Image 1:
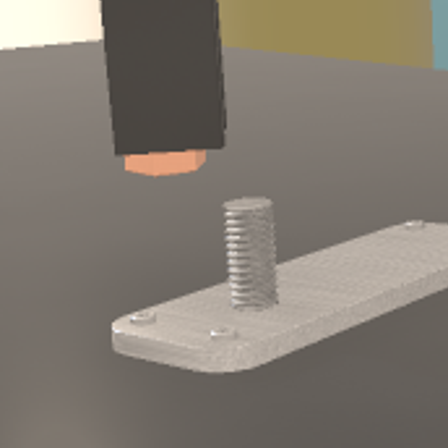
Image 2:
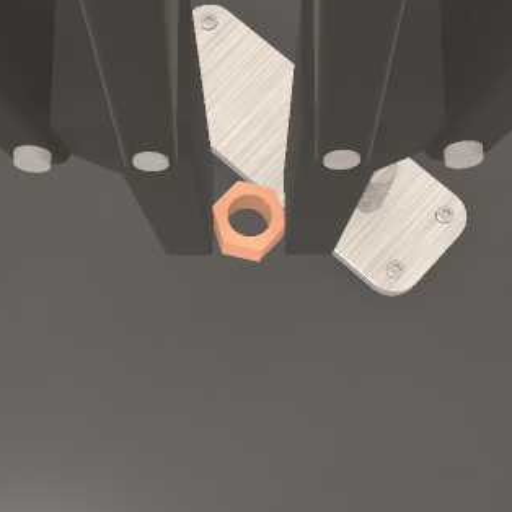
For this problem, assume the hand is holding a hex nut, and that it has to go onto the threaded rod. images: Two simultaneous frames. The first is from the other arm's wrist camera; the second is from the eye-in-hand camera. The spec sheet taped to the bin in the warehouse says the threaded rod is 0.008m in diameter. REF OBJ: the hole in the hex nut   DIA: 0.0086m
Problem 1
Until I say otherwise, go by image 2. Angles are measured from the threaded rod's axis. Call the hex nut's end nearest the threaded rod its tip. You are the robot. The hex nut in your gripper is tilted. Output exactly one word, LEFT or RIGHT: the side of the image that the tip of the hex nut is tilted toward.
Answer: LEFT

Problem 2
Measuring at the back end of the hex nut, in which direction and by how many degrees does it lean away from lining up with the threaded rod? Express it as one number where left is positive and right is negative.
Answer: -5°

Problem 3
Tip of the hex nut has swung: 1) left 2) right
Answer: 1

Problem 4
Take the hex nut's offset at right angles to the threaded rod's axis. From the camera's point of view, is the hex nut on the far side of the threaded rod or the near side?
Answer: The near side

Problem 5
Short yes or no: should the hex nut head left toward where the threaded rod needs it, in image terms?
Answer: No

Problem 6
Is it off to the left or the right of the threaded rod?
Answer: left

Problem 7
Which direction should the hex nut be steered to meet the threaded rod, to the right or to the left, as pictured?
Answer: It should be steered to the right.
